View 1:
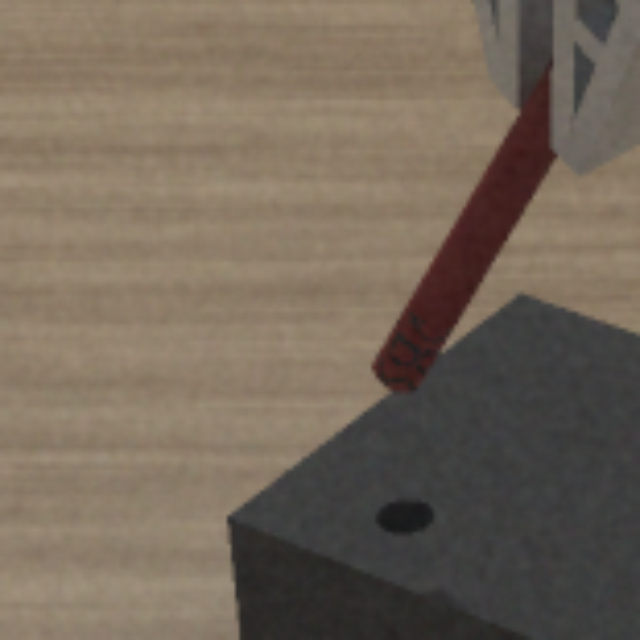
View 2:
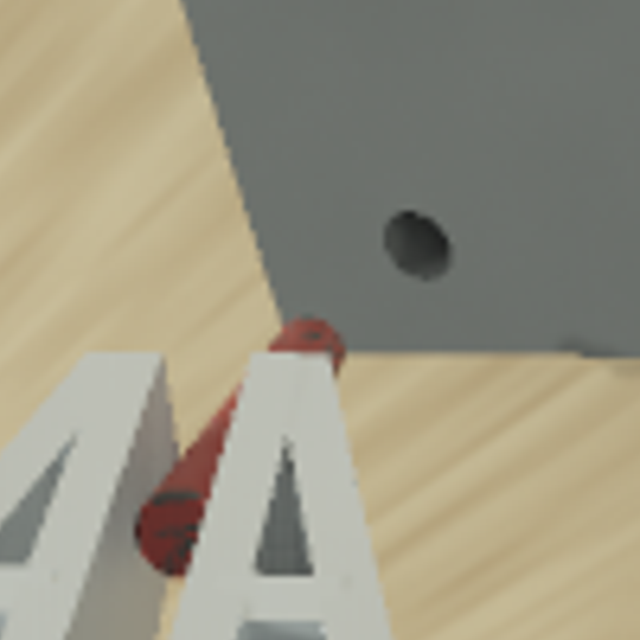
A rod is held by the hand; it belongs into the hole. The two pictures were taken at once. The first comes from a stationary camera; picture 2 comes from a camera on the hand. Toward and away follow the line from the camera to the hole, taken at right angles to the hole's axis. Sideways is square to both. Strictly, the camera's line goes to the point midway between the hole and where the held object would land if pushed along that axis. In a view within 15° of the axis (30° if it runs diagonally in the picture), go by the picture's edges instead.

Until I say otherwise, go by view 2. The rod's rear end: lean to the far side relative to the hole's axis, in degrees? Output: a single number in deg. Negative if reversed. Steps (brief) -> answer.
If it were straight, the rod would be seen about 45° from end-on
It's seen about 15° from end-on
Its rear end leans 45 - 15 = 30° to the near side, so its tip points to the far side
Answer: -30
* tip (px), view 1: [394, 377]
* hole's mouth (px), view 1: [405, 516]
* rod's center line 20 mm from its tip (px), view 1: [483, 226]
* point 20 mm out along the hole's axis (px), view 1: [392, 349]
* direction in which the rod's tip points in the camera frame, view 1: [-0.45, 0.71, 0.54]
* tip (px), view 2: [309, 351]
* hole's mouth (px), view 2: [417, 246]
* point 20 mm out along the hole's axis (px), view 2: [287, 375]
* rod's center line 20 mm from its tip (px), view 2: [262, 418]
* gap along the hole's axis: 16.6 mm
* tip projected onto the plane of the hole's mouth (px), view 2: [416, 245]
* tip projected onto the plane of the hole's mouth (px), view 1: [405, 516]
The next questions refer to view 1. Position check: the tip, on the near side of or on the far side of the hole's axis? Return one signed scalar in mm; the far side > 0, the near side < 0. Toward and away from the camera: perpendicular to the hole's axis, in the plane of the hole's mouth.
0.1
